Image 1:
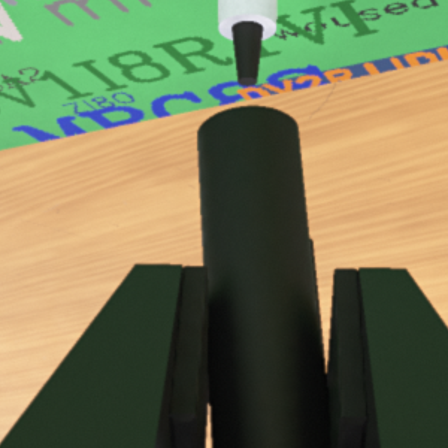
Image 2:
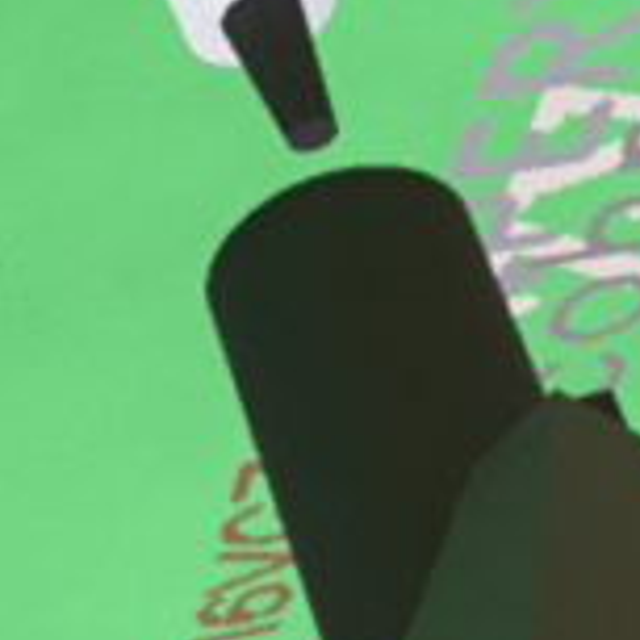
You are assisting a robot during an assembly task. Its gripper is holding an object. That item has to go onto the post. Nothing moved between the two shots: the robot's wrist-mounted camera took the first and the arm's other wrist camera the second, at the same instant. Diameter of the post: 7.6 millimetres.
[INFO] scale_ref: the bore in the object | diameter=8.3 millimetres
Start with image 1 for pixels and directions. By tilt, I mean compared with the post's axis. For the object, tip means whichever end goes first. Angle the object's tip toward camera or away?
toward

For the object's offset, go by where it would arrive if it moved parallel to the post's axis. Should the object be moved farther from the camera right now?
Yes

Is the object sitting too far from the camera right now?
No

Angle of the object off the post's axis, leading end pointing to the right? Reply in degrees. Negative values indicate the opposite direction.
-4

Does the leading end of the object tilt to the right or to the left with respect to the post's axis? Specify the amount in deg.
4° left
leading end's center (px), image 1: (247, 131)
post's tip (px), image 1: (247, 81)
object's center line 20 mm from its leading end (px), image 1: (260, 297)
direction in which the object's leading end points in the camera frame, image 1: [-0.07, -0.86, 0.50]
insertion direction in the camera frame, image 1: [-0.01, -0.92, 0.40]
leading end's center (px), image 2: (338, 258)
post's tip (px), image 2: (313, 136)
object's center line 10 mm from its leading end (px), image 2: (408, 442)
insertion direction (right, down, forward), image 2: [-0.36, -0.77, 0.53]
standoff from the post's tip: 6.9 mm
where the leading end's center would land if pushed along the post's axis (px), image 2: (284, 130)
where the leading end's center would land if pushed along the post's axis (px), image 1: (247, 75)
